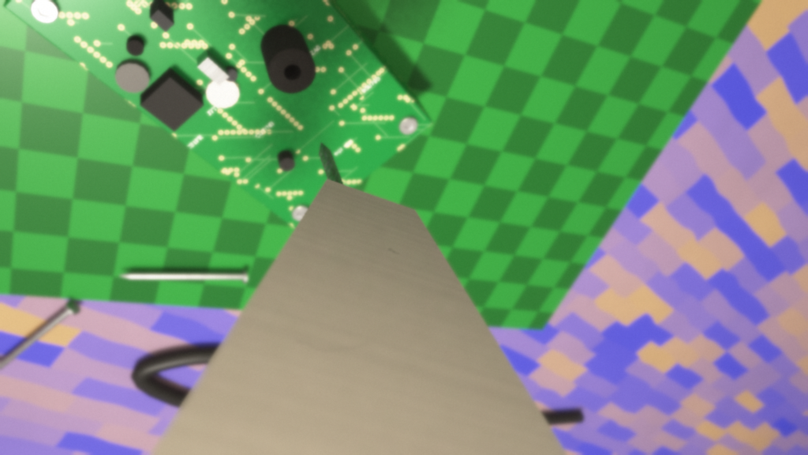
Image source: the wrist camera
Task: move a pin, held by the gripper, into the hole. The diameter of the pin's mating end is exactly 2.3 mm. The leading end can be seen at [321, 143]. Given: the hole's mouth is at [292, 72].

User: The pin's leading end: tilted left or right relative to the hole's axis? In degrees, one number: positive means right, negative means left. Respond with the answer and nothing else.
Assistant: 0
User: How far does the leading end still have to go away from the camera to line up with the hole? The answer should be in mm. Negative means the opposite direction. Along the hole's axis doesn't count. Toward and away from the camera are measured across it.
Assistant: 0.8
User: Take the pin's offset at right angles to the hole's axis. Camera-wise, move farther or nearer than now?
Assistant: Farther
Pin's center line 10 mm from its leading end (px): [332, 173]
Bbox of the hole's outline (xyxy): [284, 64, 300, 80]
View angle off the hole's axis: 26°
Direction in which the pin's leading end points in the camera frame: [-0.28, -0.62, 0.74]
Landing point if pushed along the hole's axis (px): [294, 68]
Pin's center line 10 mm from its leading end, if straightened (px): [332, 173]
